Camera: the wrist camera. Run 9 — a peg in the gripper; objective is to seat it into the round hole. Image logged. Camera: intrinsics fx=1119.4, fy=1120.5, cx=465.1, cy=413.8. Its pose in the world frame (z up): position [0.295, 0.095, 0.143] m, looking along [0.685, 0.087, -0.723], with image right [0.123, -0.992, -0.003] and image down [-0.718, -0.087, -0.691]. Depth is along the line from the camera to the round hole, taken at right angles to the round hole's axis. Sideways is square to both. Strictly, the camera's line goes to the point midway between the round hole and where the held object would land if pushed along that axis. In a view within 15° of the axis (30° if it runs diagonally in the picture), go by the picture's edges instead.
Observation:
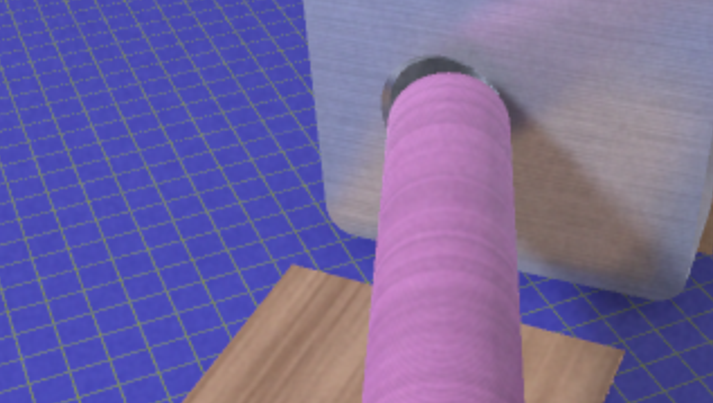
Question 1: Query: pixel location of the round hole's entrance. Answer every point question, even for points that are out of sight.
[444, 118]
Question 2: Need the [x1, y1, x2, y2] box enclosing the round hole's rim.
[387, 61, 502, 171]
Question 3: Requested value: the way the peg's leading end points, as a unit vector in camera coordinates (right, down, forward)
[0.00, -0.71, 0.70]
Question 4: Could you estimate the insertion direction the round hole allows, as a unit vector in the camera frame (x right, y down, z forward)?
[0.33, -0.68, 0.65]
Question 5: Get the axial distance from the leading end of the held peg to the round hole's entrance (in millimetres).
6
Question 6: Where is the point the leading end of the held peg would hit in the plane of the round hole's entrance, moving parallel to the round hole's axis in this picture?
[458, 110]
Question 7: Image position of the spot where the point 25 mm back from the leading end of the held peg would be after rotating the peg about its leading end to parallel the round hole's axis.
[403, 194]
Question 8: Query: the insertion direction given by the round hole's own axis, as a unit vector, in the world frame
[0.98, -0.21, 0.00]
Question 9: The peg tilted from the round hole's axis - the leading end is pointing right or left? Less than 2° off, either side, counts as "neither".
left
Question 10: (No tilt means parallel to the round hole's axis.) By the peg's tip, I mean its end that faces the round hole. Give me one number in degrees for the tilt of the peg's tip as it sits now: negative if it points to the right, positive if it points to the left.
+16°
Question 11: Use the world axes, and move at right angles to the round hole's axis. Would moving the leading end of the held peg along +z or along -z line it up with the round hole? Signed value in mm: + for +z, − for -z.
-3
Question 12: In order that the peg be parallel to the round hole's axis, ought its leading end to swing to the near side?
yes
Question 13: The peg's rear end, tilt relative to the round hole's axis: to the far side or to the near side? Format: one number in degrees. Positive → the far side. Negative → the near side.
-11
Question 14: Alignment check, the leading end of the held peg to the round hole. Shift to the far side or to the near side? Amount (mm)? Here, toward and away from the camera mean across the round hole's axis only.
4 mm to the far side
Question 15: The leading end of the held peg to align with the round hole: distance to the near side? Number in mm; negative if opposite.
-4
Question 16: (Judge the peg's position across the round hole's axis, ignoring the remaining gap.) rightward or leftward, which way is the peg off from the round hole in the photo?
rightward
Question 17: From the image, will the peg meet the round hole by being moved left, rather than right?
Yes
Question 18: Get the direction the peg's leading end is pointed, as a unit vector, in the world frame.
[0.99, 0.12, -0.02]
